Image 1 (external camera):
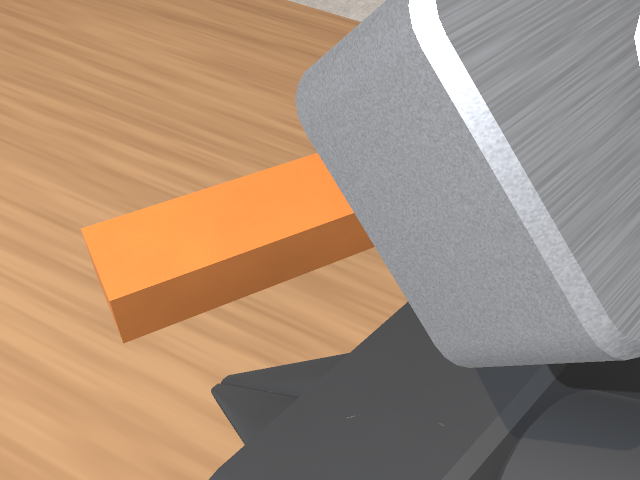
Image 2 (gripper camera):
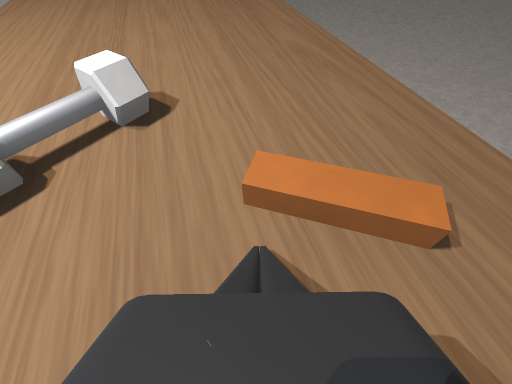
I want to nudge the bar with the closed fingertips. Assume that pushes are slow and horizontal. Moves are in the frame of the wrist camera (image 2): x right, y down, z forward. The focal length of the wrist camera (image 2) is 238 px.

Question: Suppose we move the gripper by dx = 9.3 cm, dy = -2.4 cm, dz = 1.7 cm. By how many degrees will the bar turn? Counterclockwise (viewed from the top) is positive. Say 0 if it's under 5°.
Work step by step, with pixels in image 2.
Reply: The push goes from [259, 249] to [379, 214].
In image 2, it goes mostly right.
The center of mass is at [335, 195]. Projected to the push's height, it's at [333, 201].
The push's line passes below the center of mass.
Pushing right, below the center of mass, turns it counterclockwise.
Answer: 14

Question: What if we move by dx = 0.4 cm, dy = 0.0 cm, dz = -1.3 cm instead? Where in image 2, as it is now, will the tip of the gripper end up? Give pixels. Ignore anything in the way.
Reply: [266, 254]
